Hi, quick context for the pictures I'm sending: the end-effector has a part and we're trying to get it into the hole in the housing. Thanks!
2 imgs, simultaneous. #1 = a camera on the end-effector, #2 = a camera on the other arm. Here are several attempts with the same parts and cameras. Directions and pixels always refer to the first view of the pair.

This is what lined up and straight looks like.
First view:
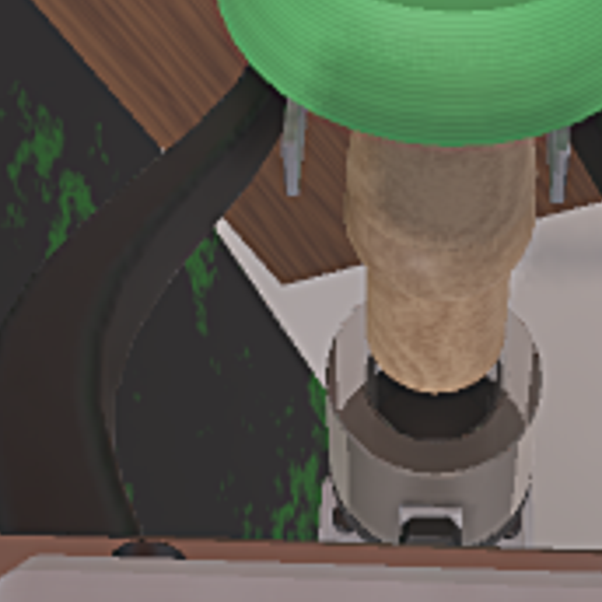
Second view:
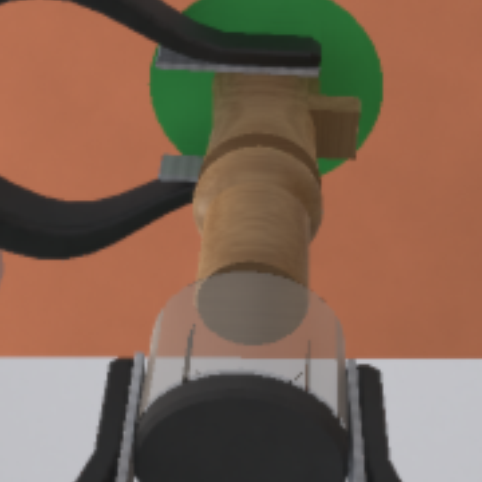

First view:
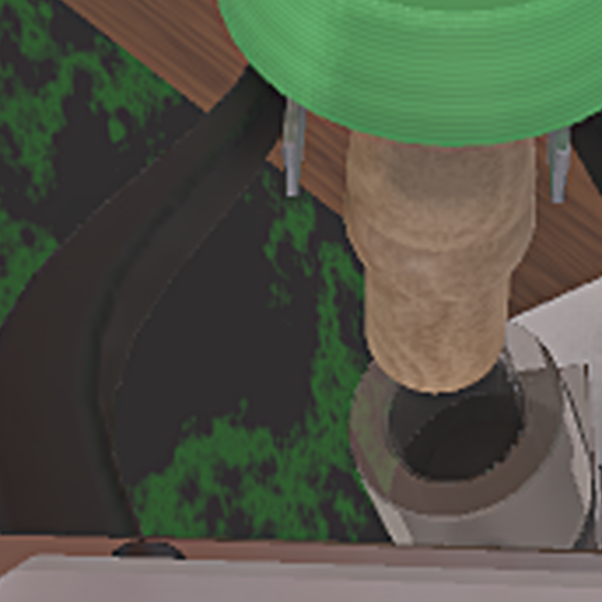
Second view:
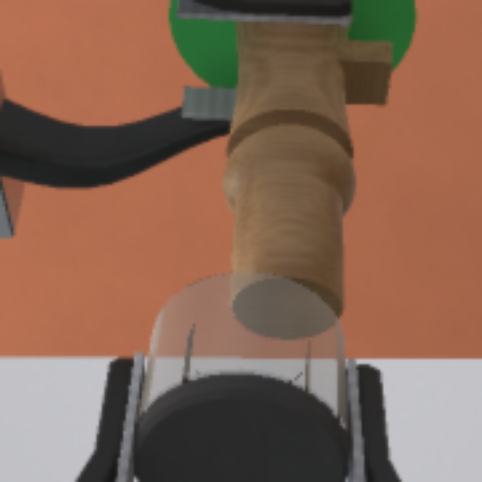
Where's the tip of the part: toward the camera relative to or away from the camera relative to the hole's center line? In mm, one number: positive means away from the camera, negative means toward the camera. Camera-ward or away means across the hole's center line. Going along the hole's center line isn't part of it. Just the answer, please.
+5.2
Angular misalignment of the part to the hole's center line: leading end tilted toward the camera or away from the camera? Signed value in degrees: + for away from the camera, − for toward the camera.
+6
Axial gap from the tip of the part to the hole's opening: 8.9 mm

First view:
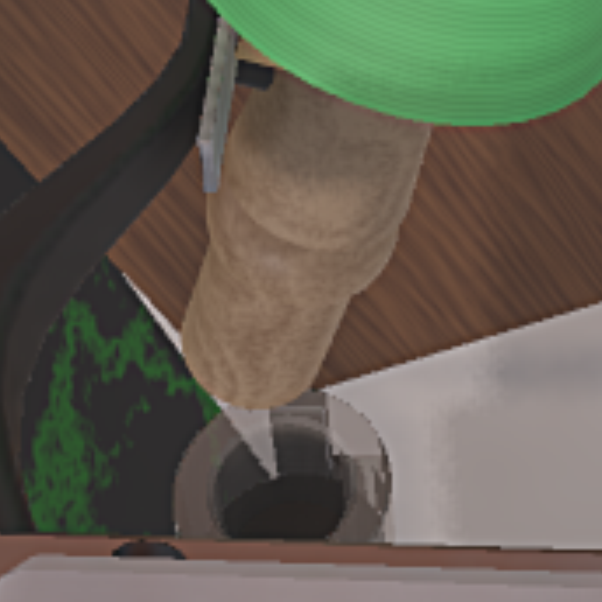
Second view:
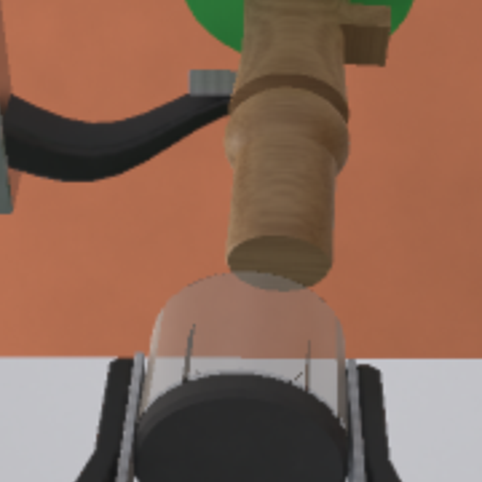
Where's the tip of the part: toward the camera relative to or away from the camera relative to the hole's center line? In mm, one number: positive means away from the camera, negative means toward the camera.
+4.4
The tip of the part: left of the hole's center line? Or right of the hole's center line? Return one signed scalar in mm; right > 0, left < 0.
-1.6
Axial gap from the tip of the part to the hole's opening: 22.5 mm

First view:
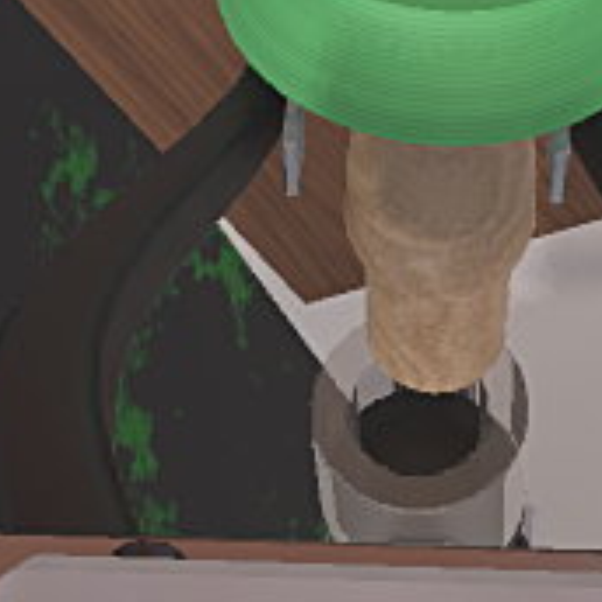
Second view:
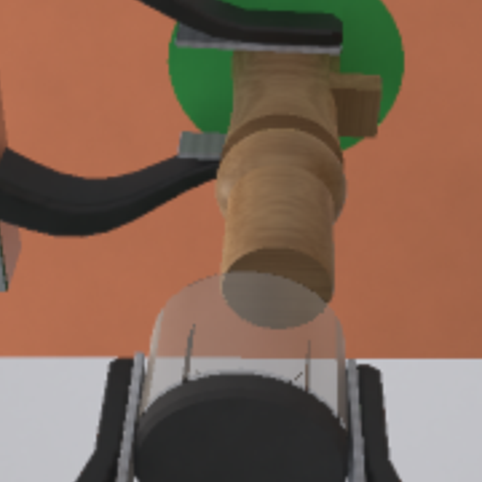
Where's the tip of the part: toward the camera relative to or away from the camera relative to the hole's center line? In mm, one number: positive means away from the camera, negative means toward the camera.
+3.7
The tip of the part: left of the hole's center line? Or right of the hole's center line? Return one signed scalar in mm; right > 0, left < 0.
+2.4
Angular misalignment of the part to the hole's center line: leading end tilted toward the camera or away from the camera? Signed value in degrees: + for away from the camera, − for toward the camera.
0
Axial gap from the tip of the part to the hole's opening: 10.3 mm

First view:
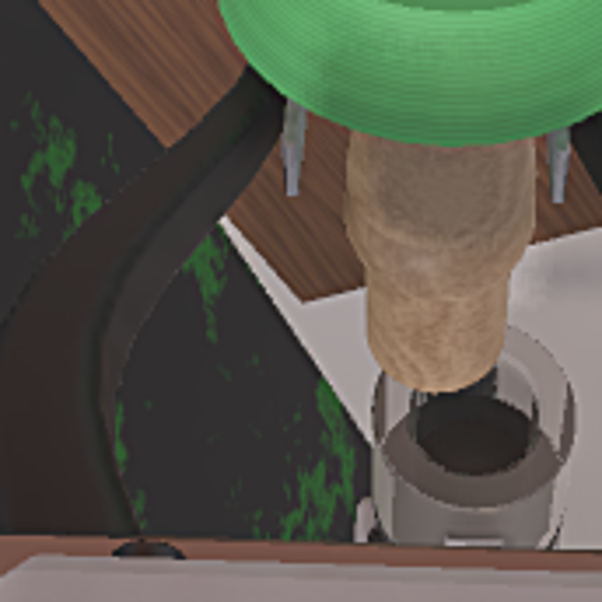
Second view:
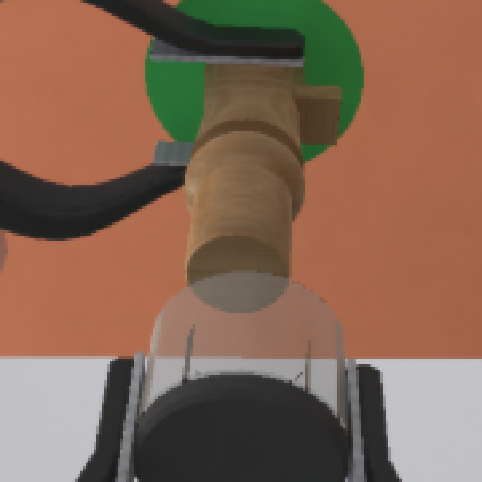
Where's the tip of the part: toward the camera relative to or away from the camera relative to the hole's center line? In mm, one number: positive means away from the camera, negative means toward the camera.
-3.1
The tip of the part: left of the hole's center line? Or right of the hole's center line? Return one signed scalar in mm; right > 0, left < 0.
-5.6
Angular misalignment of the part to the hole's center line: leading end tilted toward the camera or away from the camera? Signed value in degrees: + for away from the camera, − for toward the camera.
0
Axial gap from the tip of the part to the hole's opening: 23.0 mm

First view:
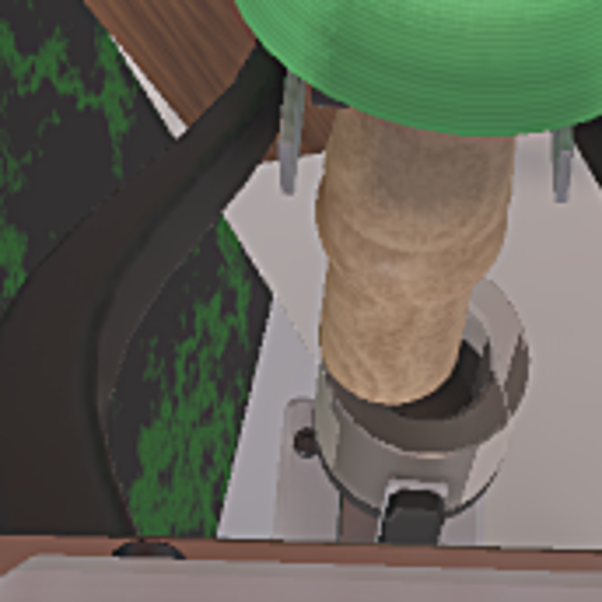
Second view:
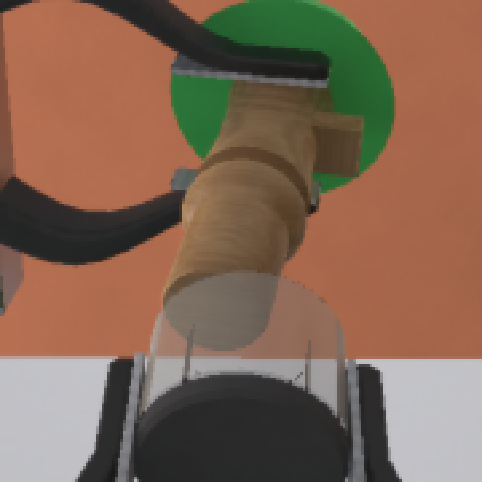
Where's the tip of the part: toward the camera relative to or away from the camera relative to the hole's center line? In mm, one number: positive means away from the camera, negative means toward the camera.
-6.9
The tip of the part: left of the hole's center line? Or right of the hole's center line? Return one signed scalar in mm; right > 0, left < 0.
-5.1
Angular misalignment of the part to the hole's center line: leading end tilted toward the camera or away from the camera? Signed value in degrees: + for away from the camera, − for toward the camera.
-8
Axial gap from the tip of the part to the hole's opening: 13.9 mm
